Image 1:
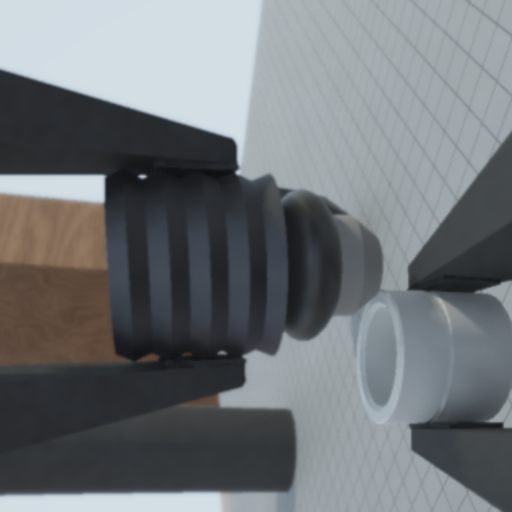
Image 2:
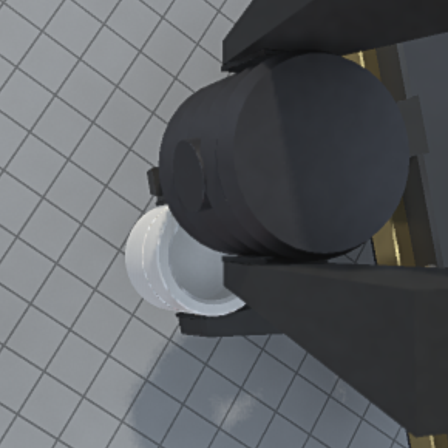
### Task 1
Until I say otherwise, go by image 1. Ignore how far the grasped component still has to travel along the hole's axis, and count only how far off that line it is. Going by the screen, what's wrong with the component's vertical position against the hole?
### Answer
It's high
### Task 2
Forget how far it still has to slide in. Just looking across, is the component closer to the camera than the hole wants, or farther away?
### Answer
farther away
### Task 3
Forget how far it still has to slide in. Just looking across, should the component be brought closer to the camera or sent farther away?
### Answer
closer
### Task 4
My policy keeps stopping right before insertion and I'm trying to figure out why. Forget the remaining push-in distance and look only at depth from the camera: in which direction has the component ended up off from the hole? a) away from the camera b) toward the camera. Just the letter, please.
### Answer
a
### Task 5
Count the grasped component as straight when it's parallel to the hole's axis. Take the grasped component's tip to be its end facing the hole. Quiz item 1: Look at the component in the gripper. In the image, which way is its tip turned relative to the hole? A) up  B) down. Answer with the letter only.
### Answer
A
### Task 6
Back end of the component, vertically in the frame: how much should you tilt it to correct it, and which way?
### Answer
3°, up
